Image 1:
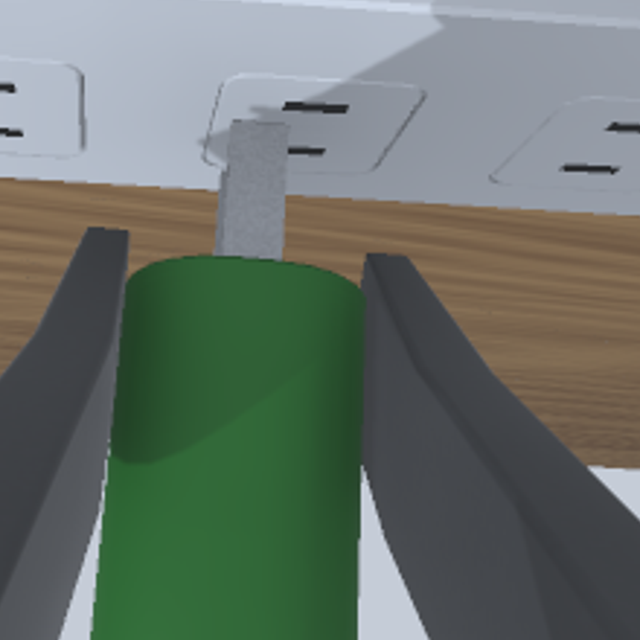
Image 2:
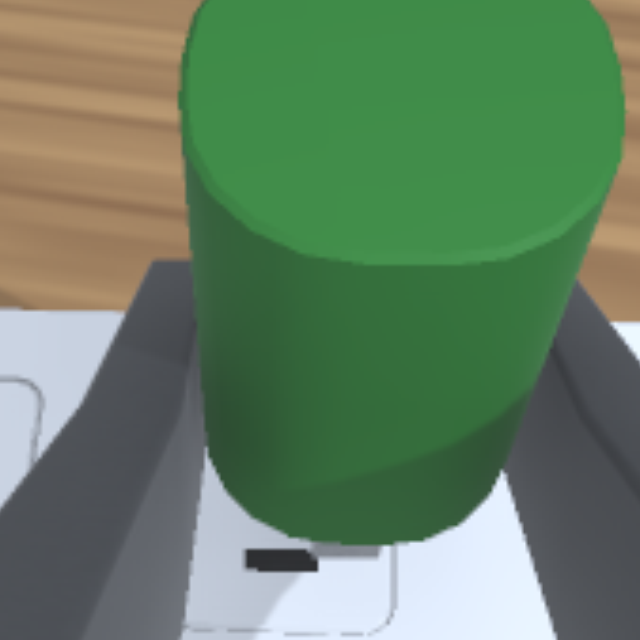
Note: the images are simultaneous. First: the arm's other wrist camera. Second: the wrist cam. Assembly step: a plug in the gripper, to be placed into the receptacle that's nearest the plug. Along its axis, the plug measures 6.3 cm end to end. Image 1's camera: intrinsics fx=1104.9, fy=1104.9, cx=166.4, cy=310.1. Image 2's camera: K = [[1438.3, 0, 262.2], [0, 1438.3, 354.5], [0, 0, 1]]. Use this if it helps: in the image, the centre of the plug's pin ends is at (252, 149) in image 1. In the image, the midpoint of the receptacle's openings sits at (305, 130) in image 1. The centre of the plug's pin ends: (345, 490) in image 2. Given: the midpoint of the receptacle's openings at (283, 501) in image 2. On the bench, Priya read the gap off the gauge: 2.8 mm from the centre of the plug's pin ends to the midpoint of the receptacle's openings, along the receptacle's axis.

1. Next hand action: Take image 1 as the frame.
Tilt the plug's tail end 5° away from the camera, pivoting on its tip. Shift the plug 6 mm right and 1 mm away from the camera. Then guide it straight in.
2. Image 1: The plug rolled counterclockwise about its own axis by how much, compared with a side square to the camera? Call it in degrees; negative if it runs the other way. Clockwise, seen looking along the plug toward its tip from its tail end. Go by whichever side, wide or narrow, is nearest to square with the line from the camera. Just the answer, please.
-5
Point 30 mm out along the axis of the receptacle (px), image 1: (302, 385)
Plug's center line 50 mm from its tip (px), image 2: (384, 204)
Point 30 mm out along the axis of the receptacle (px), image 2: (273, 334)
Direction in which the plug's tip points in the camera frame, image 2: [0.00, 0.46, 0.89]
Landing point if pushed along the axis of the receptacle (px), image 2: (344, 503)
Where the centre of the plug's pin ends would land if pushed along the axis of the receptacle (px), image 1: (253, 126)
